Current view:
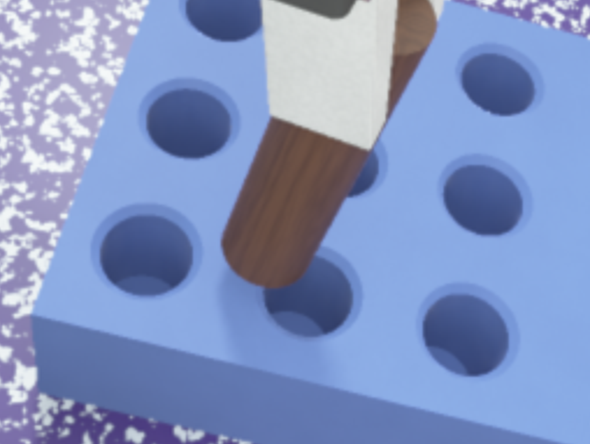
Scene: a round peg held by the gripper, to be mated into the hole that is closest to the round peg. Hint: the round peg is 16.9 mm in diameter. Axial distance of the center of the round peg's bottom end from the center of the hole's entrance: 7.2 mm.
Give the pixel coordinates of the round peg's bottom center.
x=266, y=247
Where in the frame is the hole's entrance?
x=309, y=291
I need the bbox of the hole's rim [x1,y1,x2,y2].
[264, 250, 354, 333]
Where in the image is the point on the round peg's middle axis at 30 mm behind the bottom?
x=313, y=150
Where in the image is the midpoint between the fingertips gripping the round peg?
x=359, y=59
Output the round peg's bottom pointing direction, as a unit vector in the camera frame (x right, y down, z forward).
[-0.32, 0.57, 0.75]
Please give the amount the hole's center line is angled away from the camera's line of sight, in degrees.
28°
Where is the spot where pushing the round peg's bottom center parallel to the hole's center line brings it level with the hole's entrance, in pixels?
x=261, y=265
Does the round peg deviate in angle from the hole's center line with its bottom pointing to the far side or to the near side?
Near side
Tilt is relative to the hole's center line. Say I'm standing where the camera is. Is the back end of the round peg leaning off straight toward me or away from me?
Away
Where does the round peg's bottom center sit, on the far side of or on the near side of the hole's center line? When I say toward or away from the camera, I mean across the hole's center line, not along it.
Far side
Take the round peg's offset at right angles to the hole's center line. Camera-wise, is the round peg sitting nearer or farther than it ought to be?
farther
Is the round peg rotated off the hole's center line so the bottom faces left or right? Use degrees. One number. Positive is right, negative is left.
-6
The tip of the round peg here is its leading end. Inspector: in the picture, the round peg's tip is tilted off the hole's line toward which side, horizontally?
Left
